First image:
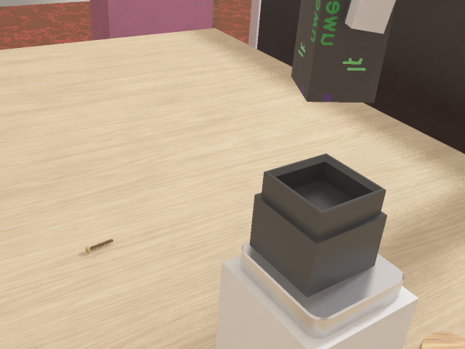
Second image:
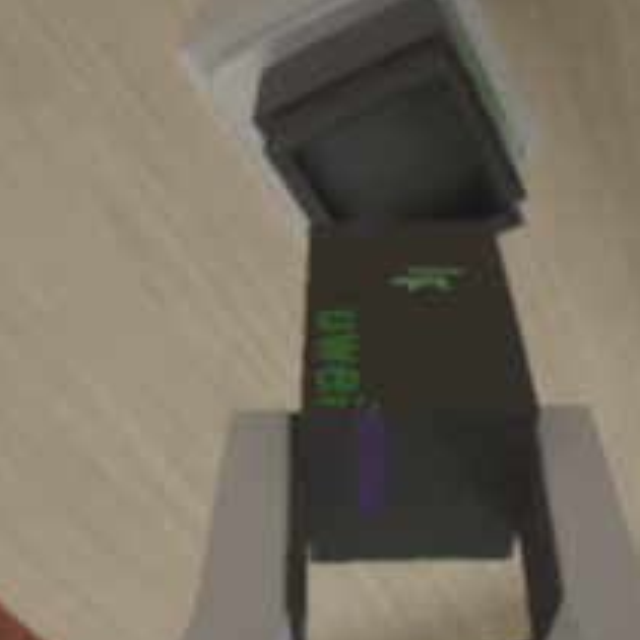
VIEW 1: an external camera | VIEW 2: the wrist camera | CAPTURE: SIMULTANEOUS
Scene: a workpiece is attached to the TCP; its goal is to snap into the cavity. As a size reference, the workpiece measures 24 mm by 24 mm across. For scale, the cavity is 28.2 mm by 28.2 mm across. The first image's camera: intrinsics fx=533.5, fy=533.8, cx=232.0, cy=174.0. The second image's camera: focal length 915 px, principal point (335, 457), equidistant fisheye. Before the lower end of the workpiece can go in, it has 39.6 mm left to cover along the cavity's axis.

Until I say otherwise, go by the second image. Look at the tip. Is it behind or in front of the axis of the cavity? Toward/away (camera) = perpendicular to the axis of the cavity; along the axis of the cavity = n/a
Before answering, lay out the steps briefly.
The second image: tip at (399, 296), cavity at (398, 188)
The first image: tip at (330, 89), cavity at (324, 180)
Let g be the gap along the axis, d the offset away from the second image's camera, and s the offset to the right in the second image
s ≈ -1.8 mm
In the second image it looks 14.7 mm out along the axis: 0.48 g + 0.88 d + 0.01 s = 14.7
In the first image it looks 32.6 mm out along the axis: 0.87 g + 0.23 d + 0.44 s = 32.6
Solving: g = 39.7 mm, d = -4.9 mm
So: In front
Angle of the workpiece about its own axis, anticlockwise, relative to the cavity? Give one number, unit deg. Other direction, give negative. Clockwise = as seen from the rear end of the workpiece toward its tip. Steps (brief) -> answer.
Across its tip, its midline runs from (312, 297) to (486, 295)
Matched to the cavity, that would run from (322, 328) to (479, 262)
So it's rolled about 27° clockwise
So: -27
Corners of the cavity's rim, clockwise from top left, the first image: (275, 172), (325, 157), (374, 187), (322, 206)
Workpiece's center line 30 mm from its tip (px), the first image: (345, 4)
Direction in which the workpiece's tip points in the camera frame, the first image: [-0.07, 0.86, 0.51]
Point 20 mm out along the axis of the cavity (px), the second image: (406, 248)
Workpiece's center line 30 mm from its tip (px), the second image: (412, 450)
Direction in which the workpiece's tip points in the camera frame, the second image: [0.00, -0.71, 0.70]
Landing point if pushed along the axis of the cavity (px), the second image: (385, 166)
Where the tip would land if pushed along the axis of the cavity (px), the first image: (315, 183)
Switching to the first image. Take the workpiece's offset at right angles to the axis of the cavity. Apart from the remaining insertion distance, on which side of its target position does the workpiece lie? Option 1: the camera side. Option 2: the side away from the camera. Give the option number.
1
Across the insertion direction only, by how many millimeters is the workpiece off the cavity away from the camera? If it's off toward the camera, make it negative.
-3.7 mm
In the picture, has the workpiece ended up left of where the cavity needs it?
Yes
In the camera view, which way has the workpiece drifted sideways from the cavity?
To the left
